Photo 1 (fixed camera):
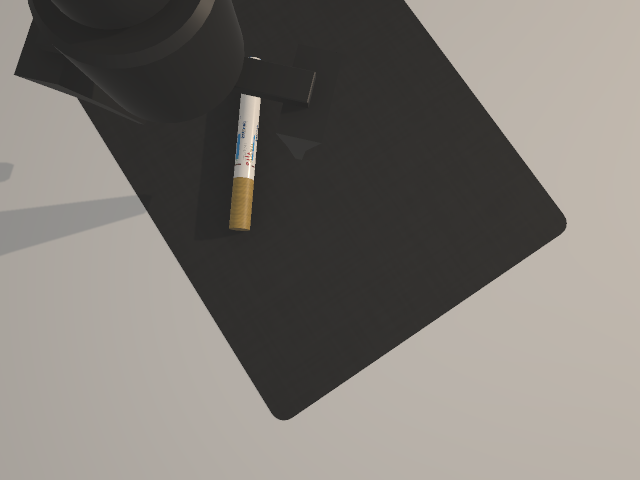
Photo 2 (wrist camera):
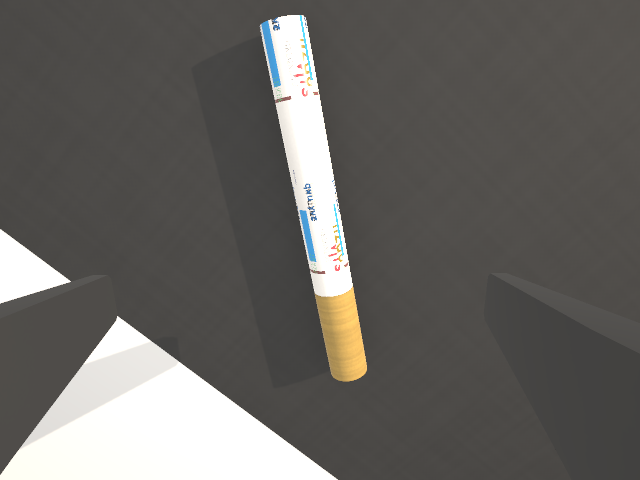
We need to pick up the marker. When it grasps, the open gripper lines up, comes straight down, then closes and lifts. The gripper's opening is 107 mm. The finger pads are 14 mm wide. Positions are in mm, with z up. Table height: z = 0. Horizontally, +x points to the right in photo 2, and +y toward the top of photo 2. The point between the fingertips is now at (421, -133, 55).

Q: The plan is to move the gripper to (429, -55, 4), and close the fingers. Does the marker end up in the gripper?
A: Yes
